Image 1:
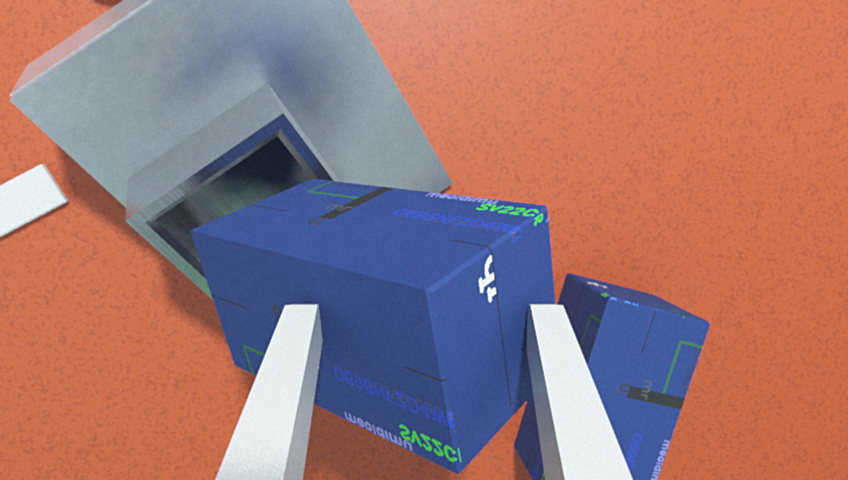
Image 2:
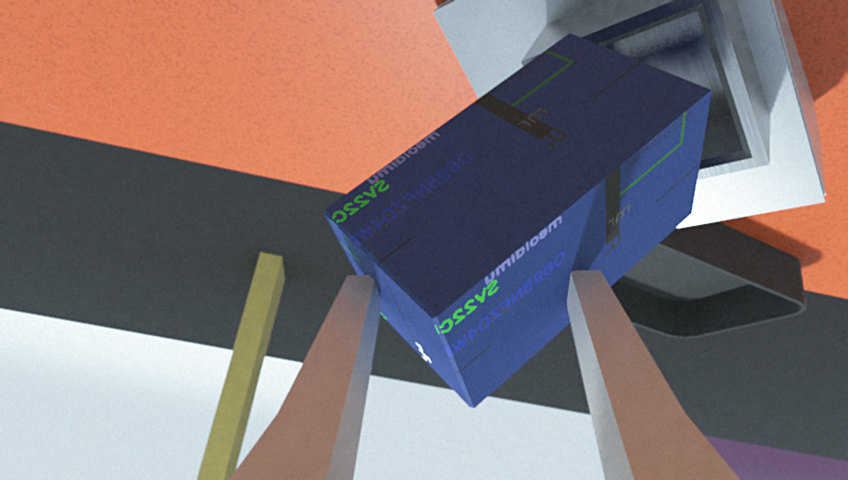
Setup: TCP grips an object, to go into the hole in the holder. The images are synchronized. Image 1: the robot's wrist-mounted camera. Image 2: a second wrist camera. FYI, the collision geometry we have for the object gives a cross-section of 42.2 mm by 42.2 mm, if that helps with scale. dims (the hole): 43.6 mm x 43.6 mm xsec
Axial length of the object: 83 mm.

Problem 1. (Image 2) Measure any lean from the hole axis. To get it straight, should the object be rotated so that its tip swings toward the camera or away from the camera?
Away from the camera

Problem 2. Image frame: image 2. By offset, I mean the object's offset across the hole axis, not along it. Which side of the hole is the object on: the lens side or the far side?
the lens side

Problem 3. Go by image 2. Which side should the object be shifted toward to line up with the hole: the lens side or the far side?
the far side

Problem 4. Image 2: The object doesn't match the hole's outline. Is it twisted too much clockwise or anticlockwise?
clockwise

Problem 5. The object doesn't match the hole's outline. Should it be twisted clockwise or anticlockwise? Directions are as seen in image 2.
anticlockwise

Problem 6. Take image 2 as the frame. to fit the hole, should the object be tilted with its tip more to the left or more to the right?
left

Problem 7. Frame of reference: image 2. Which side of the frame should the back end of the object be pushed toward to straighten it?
Right

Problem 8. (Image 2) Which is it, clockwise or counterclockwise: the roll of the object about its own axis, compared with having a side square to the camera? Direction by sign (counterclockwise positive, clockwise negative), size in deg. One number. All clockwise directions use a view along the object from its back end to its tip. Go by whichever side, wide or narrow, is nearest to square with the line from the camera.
35.2
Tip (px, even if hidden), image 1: (273, 268)
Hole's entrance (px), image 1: (262, 230)
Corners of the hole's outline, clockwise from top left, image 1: (155, 222), (278, 138), (354, 236), (247, 310)
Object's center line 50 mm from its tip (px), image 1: (395, 302)
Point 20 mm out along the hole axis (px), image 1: (272, 263)
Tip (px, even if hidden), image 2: (633, 123)
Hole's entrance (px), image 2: (641, 111)
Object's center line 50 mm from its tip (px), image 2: (499, 231)
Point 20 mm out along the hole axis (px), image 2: (630, 146)
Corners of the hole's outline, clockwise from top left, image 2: (544, 71), (696, 13), (743, 153), (598, 187)
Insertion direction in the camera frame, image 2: [0.40, -0.62, 0.67]
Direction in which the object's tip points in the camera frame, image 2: [0.76, -0.59, 0.26]
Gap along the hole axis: 15.4 mm
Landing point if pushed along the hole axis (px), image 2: (642, 97)
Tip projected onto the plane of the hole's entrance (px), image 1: (265, 242)
